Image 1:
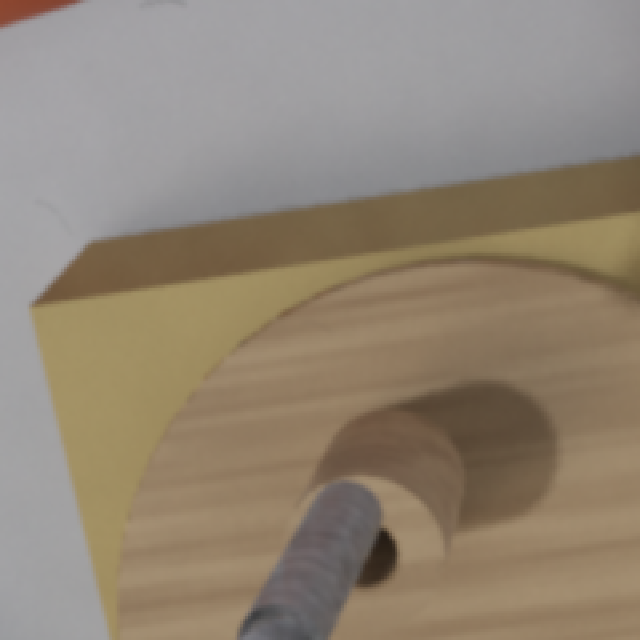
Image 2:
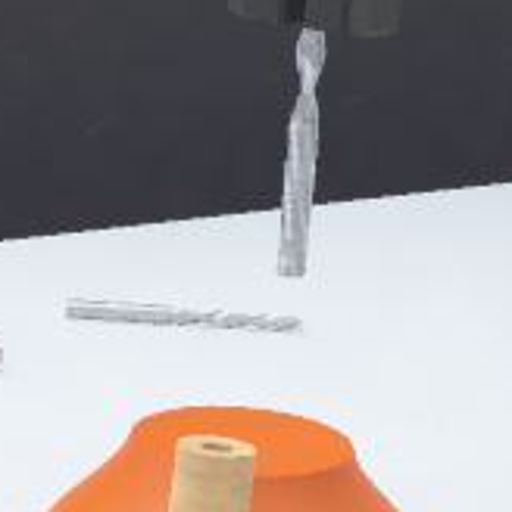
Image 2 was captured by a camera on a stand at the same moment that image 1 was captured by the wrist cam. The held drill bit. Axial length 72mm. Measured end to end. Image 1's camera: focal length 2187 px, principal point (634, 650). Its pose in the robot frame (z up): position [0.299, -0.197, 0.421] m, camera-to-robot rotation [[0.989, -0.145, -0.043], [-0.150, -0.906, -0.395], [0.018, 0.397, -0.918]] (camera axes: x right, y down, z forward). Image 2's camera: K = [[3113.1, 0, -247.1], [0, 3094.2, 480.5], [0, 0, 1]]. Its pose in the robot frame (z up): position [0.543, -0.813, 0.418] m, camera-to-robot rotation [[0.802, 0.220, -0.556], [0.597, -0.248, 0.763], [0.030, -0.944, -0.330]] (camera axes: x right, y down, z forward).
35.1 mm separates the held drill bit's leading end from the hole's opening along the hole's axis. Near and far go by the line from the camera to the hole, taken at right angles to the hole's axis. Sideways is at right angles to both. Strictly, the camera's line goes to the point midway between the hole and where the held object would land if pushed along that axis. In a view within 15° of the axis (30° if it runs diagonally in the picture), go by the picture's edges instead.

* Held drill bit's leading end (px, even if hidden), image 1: (348, 512)
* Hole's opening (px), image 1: (363, 555)
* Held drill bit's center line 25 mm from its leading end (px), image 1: (296, 611)
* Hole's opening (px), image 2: (216, 446)
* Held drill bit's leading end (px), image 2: (290, 275)
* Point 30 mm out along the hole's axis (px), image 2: (233, 303)
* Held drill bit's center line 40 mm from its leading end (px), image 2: (308, 80)
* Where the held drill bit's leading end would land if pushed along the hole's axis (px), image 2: (269, 440)
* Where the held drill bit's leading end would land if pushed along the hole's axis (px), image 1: (390, 415)

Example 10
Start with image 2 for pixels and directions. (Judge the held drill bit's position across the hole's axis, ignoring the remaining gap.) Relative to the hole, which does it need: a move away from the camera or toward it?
toward

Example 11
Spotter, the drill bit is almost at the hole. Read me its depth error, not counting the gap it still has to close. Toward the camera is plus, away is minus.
-10 mm

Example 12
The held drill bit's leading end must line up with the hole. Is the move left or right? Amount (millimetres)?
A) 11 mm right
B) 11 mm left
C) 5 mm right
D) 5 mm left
B

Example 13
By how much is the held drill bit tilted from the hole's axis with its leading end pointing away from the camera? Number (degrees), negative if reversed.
0

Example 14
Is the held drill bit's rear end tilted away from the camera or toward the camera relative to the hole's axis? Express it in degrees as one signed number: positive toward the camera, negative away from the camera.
0

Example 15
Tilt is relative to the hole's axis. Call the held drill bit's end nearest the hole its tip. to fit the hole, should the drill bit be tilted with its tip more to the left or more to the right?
left
